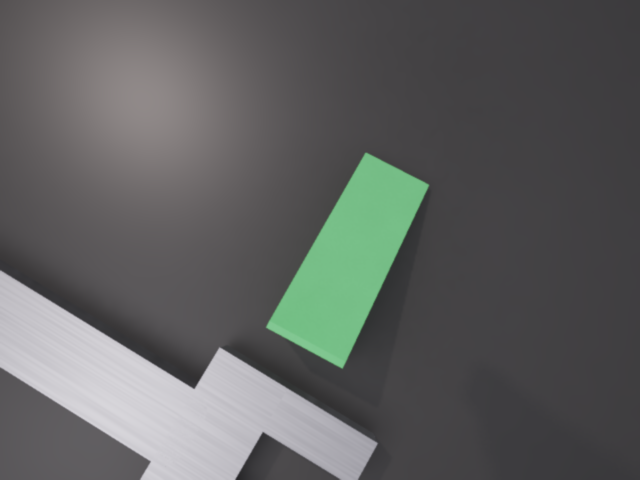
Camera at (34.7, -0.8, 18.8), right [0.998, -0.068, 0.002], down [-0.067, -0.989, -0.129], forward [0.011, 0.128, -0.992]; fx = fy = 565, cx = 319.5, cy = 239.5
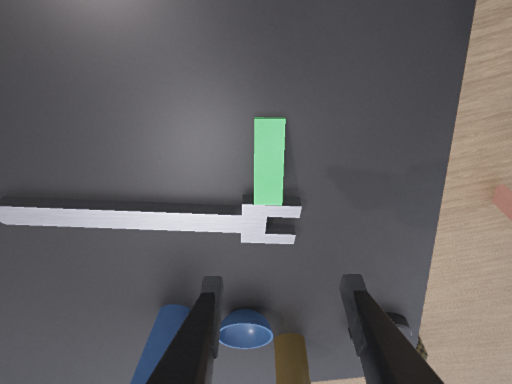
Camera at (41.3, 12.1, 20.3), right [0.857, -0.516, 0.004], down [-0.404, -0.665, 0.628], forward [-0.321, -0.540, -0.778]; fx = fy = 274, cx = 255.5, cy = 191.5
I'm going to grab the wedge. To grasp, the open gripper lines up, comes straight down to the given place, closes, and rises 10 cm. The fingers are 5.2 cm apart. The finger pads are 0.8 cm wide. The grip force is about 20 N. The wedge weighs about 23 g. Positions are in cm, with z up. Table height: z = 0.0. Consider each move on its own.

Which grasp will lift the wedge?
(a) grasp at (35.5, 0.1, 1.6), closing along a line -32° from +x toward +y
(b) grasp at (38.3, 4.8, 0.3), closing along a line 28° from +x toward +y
(a)

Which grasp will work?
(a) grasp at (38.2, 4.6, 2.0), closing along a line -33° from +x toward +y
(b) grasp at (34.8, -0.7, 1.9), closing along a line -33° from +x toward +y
(b)

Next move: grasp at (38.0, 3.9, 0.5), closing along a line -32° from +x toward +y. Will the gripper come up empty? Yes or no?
Yes

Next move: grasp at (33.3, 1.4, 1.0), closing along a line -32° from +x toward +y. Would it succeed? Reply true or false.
false

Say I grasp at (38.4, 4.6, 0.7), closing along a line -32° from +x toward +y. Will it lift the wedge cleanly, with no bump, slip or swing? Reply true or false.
false
